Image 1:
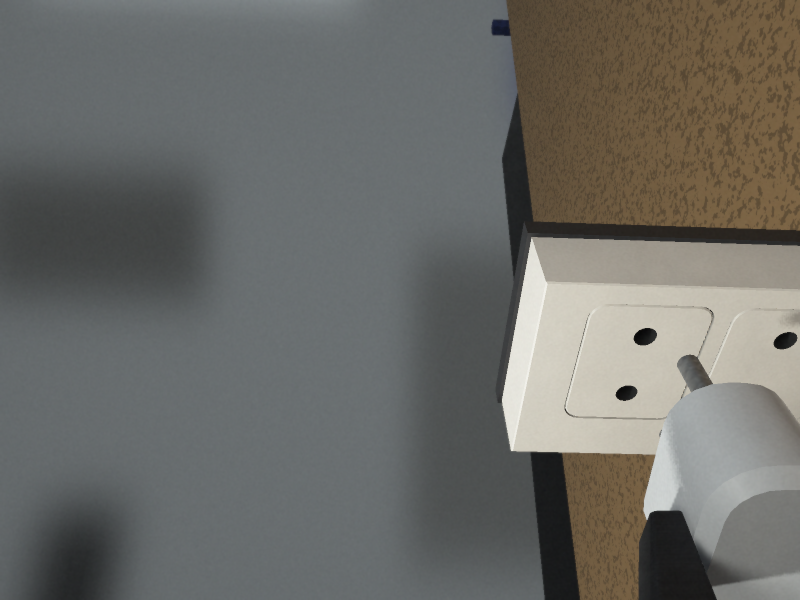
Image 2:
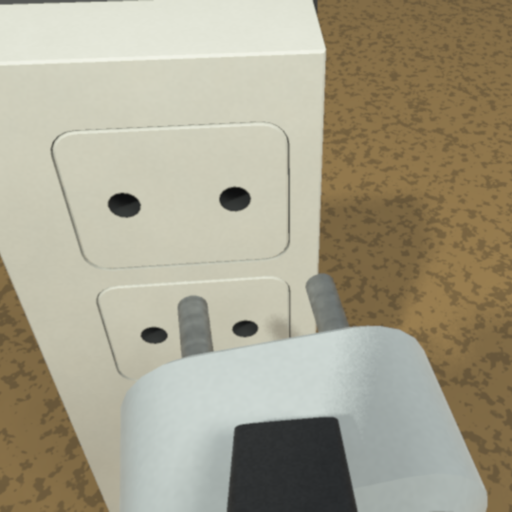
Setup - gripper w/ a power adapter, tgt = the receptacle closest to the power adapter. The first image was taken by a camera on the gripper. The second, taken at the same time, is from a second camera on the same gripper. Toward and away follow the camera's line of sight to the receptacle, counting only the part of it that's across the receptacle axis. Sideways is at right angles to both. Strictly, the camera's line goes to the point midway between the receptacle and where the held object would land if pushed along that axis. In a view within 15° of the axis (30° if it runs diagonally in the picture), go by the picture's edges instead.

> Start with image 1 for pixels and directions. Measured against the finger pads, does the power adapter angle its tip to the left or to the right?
right

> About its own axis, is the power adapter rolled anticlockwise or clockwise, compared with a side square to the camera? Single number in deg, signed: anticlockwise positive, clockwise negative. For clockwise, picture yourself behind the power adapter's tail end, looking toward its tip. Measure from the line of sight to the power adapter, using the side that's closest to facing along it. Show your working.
Across its tip, its midline runs from [667, 398] to [687, 398]
Square to the camera, that would run from [668, 402] to [687, 394]
So it's rolled about 31° clockwise
Final answer: -31

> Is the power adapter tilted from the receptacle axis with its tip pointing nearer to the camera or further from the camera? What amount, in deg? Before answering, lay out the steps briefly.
Tip at [677, 398]
30 mm back along its center line: [732, 507]
If it were straight, that would be at [735, 518]
The difference has a component of 10.6 px nearer to the camera
At about 3.34 px/mm, that's 10.6 / 3.34 = 3.2 mm
Its tail end leans asin(3.2 / 30) = 6° that way, so its tip points further from the camera
Final answer: further, 6 degrees

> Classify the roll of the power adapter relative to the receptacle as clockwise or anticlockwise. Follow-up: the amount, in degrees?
anticlockwise, 3 degrees

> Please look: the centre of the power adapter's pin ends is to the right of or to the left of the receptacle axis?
right

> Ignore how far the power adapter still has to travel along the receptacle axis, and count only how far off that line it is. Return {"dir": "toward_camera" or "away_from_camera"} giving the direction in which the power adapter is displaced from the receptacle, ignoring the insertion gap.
{"dir": "toward_camera"}

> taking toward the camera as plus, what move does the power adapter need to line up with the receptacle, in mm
-10.8 mm
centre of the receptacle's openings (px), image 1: [635, 365]
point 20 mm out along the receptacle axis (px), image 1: [661, 424]
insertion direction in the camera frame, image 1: [0.00, -0.59, 0.81]
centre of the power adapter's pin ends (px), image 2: [256, 292]
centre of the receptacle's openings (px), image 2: [180, 202]
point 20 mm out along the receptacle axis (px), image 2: [176, 284]
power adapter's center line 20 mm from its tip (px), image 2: [279, 400]
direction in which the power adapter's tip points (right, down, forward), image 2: [-0.20, -0.65, 0.73]
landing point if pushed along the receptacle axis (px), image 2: [249, 193]
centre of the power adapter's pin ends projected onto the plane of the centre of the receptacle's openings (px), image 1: [643, 328]

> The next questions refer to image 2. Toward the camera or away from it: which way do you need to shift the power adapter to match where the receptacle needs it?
Away

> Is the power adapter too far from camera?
No

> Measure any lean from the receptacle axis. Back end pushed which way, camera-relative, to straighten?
Away from the camera.

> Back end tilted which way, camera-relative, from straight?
Toward the camera.
